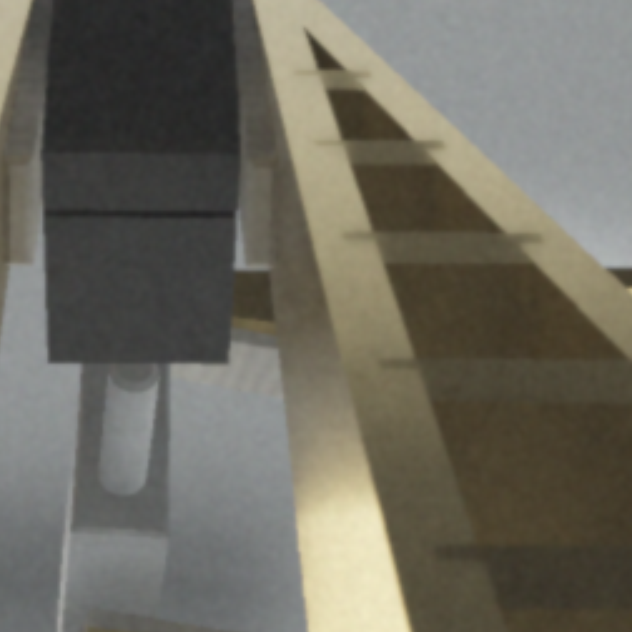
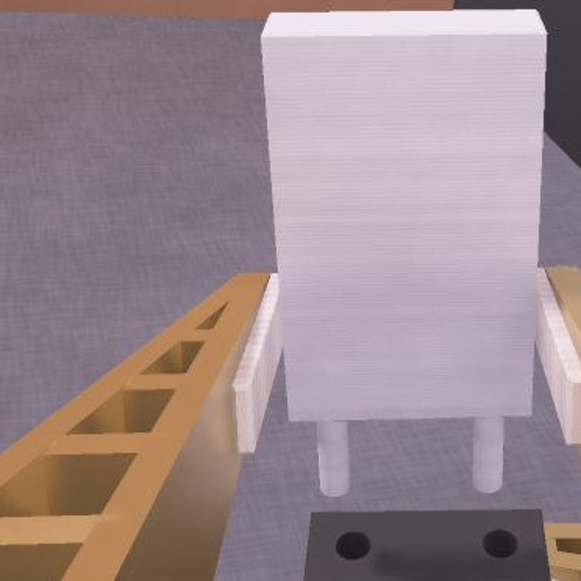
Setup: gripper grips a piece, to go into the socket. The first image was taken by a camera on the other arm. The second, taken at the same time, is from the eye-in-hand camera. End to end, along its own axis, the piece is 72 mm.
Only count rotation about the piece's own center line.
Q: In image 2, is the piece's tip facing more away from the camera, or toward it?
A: Away
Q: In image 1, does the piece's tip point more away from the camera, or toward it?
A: Toward
